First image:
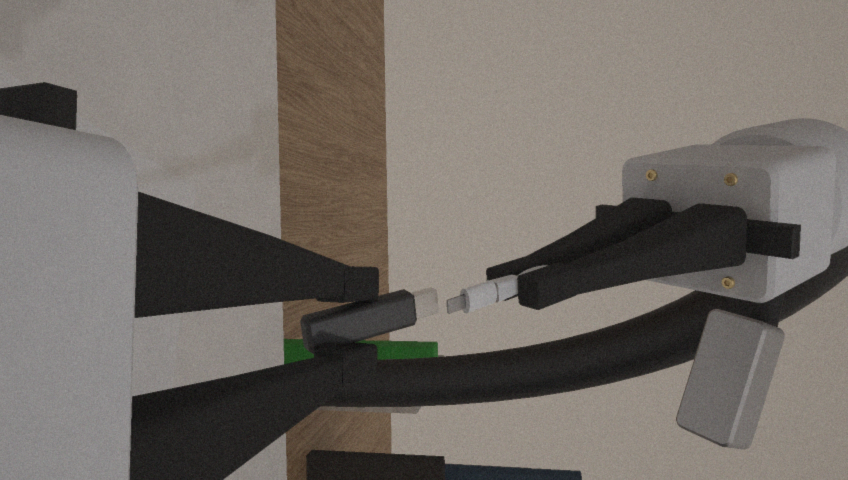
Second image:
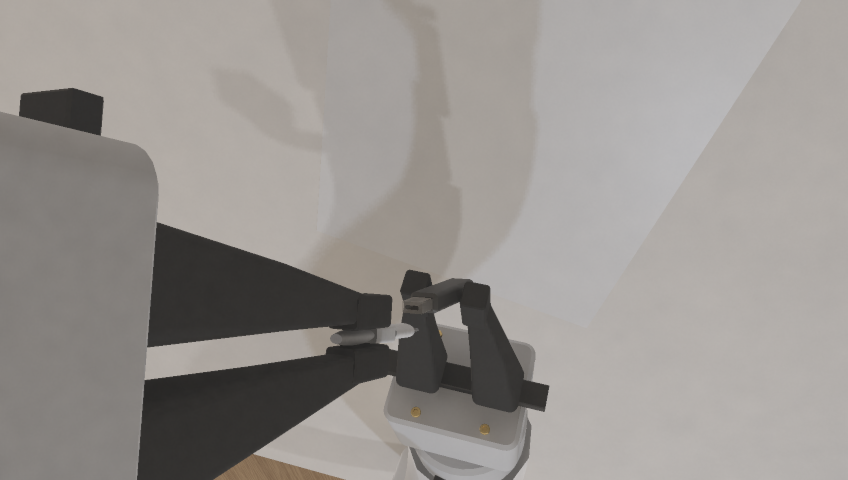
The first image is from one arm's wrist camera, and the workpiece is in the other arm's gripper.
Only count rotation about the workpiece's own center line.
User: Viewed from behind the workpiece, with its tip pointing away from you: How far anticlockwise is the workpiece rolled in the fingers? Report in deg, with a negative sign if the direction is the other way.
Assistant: 0
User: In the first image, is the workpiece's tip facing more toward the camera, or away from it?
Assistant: toward
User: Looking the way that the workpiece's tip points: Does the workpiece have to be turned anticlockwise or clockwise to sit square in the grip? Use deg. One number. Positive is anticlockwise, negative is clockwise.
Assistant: 0
